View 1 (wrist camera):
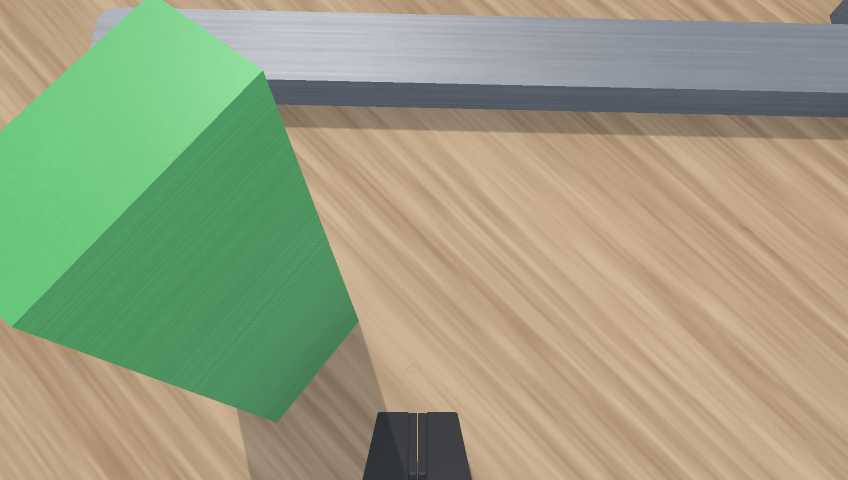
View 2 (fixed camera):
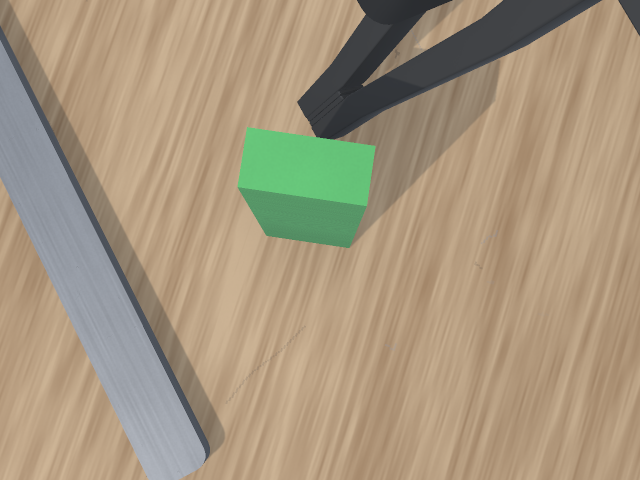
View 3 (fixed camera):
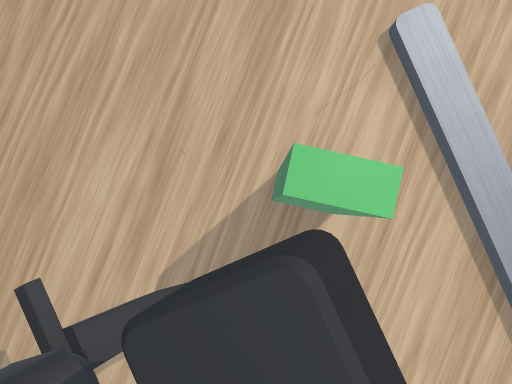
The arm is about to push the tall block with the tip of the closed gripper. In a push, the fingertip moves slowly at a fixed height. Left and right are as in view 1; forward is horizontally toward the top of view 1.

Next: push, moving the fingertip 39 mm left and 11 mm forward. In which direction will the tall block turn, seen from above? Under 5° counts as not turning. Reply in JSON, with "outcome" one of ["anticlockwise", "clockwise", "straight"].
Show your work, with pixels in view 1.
The push goes from [417, 437] to [259, 392].
In view 1, it goes mostly left.
The center of mass is at [240, 296]. Projected to the push's height, it's at [287, 344].
The push's line passes below the center of mass.
Pushing left, below the center of mass, turns it clockwise.
Answer: {"outcome": "clockwise"}

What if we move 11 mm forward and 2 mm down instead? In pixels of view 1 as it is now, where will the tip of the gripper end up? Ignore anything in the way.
[417, 394]

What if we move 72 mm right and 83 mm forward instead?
[670, 134]

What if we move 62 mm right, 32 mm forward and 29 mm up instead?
[702, 276]
